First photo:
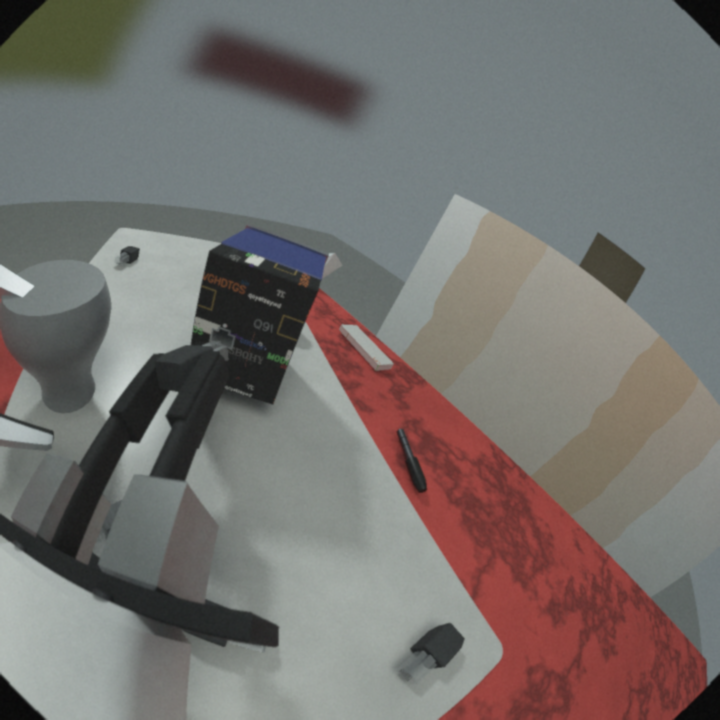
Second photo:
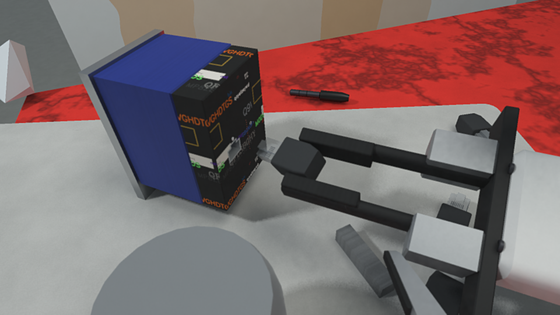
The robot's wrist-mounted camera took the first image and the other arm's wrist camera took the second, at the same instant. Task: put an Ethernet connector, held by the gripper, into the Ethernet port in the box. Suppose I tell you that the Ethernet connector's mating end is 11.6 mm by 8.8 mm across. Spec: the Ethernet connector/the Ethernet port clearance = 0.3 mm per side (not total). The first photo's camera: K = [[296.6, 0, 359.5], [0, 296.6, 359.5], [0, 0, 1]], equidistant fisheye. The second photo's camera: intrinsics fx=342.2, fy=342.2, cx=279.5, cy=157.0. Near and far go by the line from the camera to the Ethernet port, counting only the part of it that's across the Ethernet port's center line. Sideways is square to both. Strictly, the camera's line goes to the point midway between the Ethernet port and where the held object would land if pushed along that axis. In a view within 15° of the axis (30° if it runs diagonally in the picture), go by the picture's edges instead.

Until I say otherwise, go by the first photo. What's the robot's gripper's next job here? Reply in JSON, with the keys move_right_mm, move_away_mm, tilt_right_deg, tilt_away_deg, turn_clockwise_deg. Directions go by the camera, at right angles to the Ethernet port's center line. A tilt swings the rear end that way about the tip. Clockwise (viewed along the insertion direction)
{"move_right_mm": -2.1, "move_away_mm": 5.0, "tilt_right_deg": 20, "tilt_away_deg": 5, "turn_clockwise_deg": 24}
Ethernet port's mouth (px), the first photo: x=222, y=338
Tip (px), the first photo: x=218, y=352
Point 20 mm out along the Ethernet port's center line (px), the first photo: x=209, y=358
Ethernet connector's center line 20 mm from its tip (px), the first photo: x=193, y=364
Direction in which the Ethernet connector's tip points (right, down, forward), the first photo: [0.13, -0.28, 0.95]
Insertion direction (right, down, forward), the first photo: [-0.07, -0.55, 0.83]
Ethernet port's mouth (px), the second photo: x=234, y=150
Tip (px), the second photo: x=264, y=148
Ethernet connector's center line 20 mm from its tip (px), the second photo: x=290, y=158
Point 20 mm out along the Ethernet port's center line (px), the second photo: x=265, y=158
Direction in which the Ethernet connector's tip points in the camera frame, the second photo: [-0.73, -0.28, 0.63]
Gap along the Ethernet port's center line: 18.0 mm
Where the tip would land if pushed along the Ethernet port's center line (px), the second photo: x=236, y=141
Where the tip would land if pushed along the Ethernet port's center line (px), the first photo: x=229, y=334
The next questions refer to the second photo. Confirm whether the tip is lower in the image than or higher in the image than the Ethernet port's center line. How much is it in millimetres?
5.4 mm higher
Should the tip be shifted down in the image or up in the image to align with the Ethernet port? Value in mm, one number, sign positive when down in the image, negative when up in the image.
5.4
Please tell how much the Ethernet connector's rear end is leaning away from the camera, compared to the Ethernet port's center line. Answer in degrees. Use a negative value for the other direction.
-20
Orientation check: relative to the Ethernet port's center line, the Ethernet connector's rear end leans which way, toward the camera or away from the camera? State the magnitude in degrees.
20° toward
